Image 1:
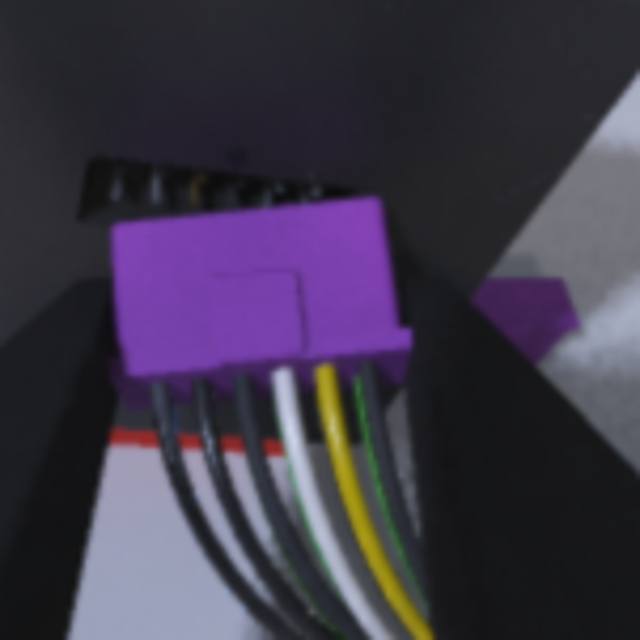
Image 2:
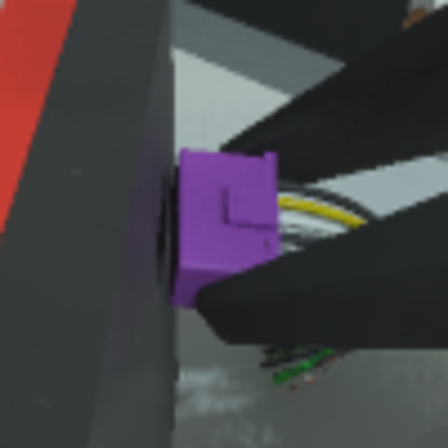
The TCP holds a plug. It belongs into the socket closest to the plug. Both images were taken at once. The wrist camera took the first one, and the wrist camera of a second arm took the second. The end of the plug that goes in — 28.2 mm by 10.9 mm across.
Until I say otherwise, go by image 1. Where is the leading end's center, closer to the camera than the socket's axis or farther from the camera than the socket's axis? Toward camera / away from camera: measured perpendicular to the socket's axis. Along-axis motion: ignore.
farther
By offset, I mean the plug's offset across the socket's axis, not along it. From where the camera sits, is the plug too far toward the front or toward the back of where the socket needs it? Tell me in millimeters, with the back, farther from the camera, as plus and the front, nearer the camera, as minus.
+2.5 mm
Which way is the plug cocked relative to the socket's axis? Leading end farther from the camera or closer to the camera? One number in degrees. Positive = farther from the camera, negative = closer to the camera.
-10.7
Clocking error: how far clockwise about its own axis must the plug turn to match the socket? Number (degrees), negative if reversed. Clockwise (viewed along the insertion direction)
17.2
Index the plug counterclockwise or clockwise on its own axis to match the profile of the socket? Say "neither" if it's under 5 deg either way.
clockwise
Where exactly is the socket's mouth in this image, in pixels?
(217, 206)
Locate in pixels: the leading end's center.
(247, 231)
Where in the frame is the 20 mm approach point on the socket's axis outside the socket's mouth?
(223, 371)
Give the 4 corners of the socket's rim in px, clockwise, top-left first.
(88, 154), (363, 189), (329, 252), (75, 223)
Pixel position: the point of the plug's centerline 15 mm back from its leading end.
(261, 364)
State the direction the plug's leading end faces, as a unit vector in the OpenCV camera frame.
[-0.09, -0.93, 0.35]
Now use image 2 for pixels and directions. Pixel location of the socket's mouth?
(163, 227)
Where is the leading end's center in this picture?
(174, 225)
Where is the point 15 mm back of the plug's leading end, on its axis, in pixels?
(260, 234)
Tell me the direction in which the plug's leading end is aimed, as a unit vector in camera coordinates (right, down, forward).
[-0.98, -0.12, -0.15]
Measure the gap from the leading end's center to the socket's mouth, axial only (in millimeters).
1.6 mm
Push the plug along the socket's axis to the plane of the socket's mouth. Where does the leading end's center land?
(164, 224)
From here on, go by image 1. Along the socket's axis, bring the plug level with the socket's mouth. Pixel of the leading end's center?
(247, 219)
